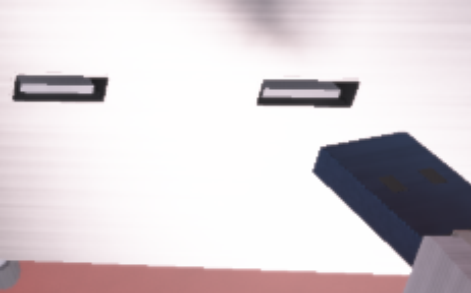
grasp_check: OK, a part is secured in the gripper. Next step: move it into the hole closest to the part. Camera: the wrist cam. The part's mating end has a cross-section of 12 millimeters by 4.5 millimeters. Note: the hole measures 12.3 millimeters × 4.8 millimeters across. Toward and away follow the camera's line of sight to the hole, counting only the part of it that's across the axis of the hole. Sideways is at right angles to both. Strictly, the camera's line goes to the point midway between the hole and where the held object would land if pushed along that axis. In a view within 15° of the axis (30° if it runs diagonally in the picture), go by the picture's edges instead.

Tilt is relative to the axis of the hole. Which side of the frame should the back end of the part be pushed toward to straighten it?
Left
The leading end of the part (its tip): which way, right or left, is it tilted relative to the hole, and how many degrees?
Left, 9°
